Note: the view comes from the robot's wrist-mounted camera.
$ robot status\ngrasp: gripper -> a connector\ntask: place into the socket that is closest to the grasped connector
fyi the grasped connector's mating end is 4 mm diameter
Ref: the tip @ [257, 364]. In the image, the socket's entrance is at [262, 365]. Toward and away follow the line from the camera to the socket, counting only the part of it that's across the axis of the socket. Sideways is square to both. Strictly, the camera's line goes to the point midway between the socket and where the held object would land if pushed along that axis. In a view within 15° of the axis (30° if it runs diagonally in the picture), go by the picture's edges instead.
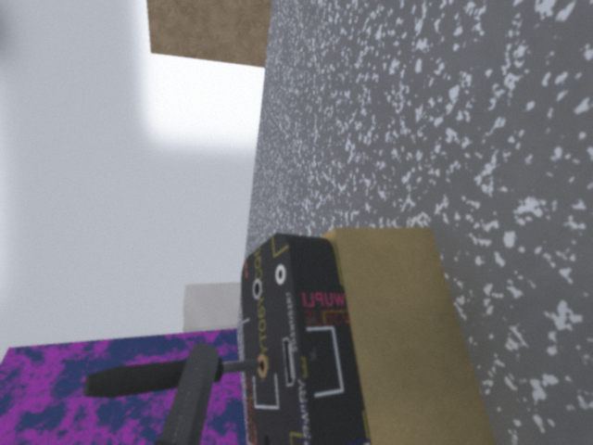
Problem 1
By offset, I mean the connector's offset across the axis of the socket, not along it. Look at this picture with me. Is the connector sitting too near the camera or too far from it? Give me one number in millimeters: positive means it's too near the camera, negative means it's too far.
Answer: +2.2 mm
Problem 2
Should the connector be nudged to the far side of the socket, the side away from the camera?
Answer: Yes
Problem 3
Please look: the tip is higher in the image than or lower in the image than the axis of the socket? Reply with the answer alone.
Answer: Higher
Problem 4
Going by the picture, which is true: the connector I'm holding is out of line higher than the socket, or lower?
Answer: higher
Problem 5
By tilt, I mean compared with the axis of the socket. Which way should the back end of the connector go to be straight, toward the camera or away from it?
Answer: Away from the camera, by 12°.
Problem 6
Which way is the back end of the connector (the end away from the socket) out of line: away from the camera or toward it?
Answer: Toward it
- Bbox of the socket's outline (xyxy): [260, 360, 264, 371]
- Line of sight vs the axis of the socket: 66°
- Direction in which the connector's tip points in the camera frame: [0.74, 0.17, 0.65]
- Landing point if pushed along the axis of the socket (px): [264, 363]
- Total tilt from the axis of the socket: 12°
